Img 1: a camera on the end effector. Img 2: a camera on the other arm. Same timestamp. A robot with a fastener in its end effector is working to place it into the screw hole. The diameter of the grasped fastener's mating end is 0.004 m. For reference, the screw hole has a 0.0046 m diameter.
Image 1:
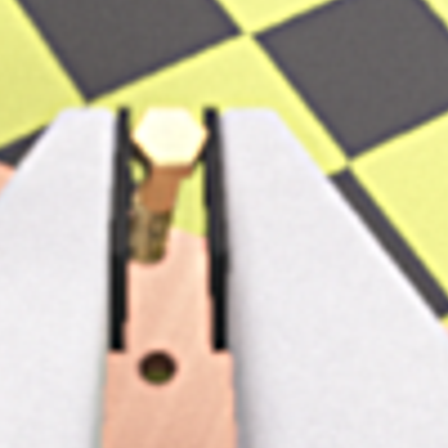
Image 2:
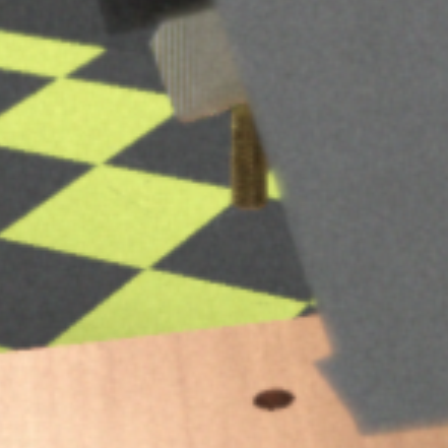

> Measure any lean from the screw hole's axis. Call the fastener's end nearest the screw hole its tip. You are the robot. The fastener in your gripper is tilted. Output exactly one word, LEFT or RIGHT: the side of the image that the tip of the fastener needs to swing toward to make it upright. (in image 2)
RIGHT
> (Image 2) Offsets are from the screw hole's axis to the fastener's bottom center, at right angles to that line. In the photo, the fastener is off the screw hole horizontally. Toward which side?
The left side
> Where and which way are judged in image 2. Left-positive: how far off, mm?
0.7 mm
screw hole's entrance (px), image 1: [157, 367]
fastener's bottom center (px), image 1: [147, 251]
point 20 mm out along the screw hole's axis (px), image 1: [155, 270]
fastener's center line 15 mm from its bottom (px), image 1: [164, 163]
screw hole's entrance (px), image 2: [273, 399]
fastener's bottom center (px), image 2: [248, 202]
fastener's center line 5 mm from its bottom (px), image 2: [250, 156]
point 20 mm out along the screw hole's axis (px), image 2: [258, 232]
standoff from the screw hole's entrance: 23.8 mm
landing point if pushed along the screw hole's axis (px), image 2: [267, 402]
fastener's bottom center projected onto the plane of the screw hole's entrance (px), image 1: [149, 369]
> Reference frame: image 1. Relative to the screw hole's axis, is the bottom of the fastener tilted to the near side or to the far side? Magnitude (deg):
far side, 1 degree
